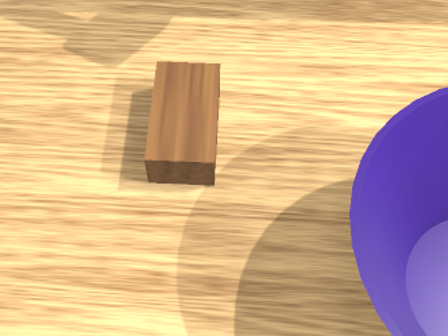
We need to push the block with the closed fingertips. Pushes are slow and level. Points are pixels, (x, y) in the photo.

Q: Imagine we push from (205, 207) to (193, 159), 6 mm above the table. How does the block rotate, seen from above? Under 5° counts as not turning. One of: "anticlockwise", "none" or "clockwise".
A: none
